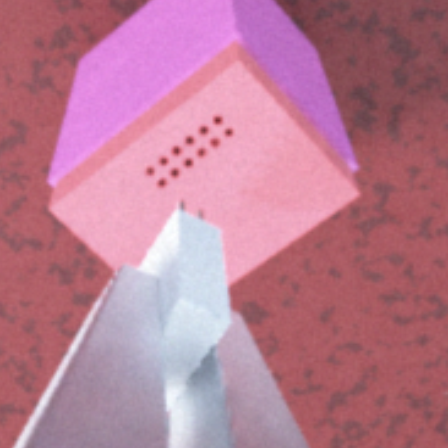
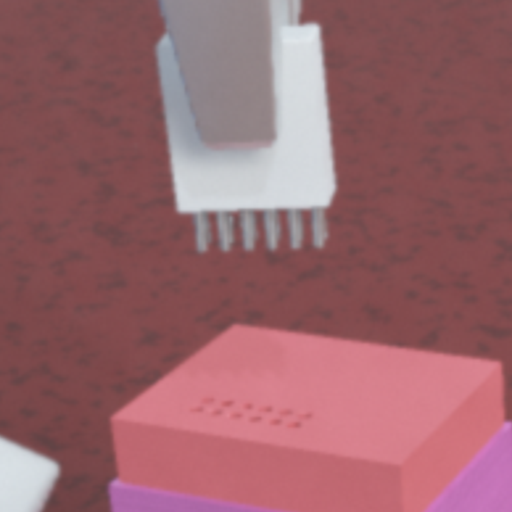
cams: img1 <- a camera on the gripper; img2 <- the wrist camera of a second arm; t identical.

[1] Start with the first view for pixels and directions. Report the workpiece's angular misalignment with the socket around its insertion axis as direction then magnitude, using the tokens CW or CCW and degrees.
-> CCW 20

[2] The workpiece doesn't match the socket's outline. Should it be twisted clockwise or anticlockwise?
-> clockwise

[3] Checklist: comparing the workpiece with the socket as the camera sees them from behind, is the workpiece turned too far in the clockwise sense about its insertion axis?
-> No

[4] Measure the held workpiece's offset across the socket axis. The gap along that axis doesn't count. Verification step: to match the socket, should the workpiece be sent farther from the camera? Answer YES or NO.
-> NO

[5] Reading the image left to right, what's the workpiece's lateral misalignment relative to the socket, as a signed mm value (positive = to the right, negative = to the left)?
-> -4.2 mm

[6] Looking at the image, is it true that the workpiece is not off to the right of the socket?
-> Yes

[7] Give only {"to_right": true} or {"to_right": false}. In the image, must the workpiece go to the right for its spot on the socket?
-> {"to_right": true}
